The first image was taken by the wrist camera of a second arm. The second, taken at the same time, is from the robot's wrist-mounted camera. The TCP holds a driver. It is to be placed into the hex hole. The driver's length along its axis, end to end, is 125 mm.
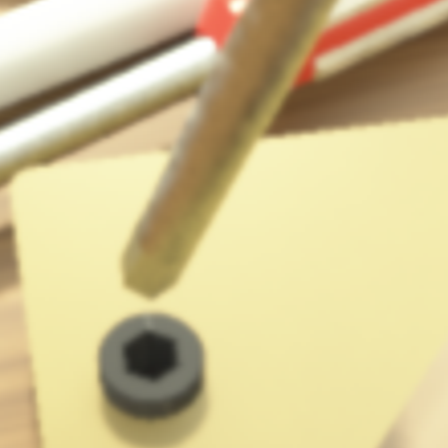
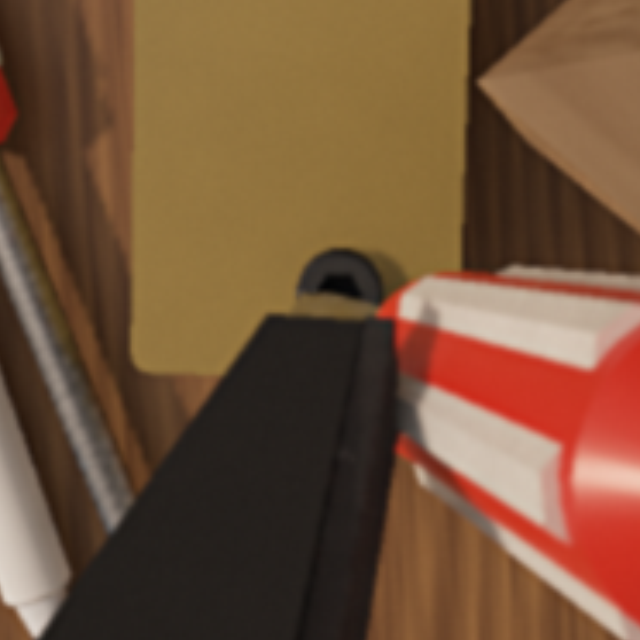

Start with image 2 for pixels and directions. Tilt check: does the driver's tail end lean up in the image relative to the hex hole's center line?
yes
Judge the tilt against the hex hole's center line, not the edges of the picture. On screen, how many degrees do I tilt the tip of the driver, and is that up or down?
11°, up
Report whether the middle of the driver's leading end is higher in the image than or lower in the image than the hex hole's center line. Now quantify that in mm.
higher, 0.4 mm
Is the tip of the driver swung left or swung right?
It's swung left.
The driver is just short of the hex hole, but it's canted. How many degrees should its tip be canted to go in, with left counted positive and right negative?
-14°
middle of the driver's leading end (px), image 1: (147, 273)
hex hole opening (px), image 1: (151, 355)
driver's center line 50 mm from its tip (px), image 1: (277, 27)
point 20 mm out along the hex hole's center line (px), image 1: (144, 241)
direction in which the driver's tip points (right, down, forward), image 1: [-0.21, 0.24, 0.95]
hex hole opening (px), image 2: (338, 295)
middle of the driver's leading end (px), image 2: (312, 315)
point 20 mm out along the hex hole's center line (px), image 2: (323, 336)
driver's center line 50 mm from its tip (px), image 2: (392, 345)
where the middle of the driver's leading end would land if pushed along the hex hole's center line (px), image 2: (321, 292)
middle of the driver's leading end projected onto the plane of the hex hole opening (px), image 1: (150, 337)
